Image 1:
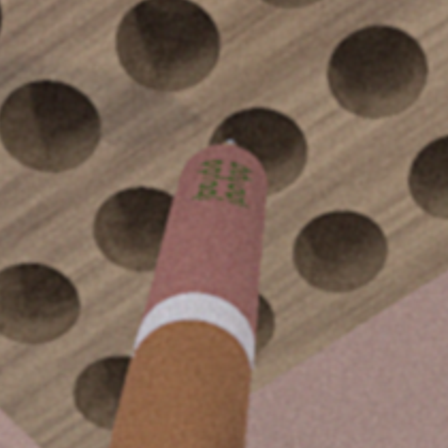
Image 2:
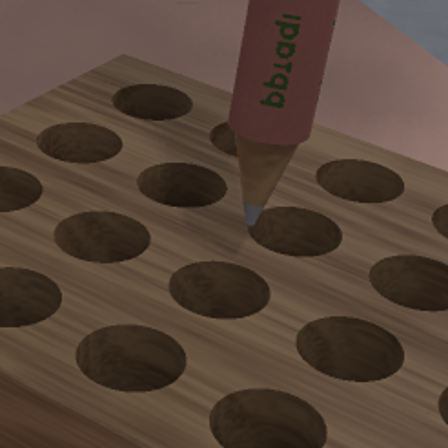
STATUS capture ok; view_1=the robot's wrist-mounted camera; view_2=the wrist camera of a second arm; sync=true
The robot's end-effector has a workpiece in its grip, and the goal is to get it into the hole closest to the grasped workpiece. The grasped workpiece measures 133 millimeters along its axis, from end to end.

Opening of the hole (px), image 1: [257, 152]
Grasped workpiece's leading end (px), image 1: [230, 144]
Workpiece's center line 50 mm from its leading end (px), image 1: [207, 275]
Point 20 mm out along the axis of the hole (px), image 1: [260, 203]
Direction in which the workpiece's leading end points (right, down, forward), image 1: [-0.02, -0.30, 0.95]
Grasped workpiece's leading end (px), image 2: [250, 223]
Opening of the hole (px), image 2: [219, 289]
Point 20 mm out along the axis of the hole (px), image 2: [232, 194]
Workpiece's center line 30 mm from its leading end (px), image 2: [281, 63]
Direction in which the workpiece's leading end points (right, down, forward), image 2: [-0.10, 0.77, 0.63]
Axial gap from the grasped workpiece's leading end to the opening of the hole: 10 mm
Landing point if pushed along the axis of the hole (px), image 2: [242, 270]
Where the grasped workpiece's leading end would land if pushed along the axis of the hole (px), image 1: [230, 120]

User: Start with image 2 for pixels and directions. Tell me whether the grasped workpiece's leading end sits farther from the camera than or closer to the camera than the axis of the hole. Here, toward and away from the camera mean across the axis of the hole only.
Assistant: Farther

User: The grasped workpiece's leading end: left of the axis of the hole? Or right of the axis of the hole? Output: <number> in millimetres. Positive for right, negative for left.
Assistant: 4

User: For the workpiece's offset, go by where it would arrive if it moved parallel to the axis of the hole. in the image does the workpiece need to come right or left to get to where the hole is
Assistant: left

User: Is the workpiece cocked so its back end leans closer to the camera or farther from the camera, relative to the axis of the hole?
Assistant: Farther

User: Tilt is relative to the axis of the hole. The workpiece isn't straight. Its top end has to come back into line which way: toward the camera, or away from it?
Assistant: toward

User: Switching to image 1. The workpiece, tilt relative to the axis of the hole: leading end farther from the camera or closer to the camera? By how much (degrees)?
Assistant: Farther, 4°

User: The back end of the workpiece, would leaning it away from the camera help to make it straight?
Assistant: Yes

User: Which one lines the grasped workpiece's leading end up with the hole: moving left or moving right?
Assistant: Right

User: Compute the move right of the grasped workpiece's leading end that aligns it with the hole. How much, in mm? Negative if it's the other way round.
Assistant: 5
